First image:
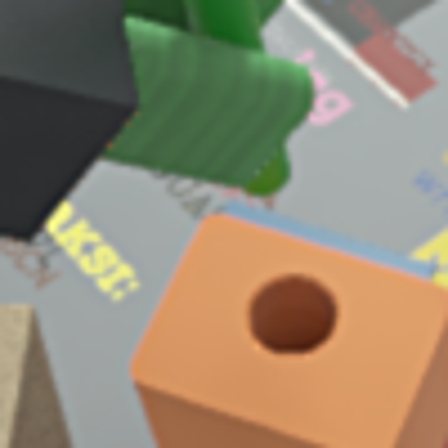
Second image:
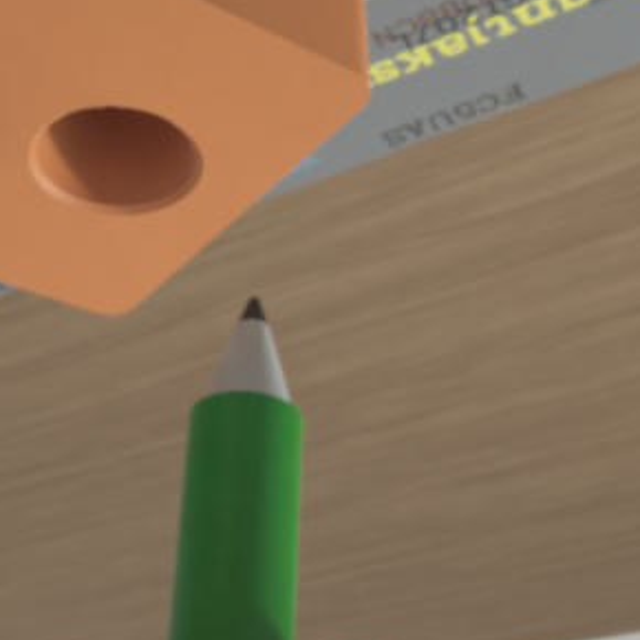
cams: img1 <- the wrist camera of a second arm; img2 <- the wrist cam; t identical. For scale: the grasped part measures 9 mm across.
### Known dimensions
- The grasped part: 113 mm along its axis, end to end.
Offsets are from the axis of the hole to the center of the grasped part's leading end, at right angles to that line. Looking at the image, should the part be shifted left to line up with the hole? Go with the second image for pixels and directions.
Yes
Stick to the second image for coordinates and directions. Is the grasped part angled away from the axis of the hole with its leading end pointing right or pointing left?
Right
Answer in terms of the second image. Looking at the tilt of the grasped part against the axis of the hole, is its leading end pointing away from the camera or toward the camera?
Away
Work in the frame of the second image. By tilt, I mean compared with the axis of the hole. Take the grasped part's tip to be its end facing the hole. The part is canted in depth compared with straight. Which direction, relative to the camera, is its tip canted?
Away from the camera
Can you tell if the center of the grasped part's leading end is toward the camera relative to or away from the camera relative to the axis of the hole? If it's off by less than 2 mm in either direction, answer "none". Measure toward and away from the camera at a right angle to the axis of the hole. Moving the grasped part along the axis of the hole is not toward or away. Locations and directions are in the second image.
none
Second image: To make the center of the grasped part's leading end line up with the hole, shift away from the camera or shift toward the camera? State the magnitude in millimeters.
Away, 0.5 mm
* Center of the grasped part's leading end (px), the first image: (270, 205)
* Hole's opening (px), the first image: (292, 315)
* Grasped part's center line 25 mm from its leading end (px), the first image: (251, 127)
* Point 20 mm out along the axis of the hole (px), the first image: (281, 253)
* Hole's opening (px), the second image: (115, 164)
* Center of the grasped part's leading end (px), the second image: (254, 299)
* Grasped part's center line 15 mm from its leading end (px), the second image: (243, 460)
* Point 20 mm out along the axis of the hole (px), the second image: (104, 358)
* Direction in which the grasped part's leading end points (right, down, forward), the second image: [0.09, -0.85, 0.52]
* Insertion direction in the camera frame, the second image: [0.02, -0.87, 0.49]
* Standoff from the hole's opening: 14.3 mm
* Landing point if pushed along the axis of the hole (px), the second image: (253, 164)
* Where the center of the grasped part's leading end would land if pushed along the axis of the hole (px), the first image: (278, 251)
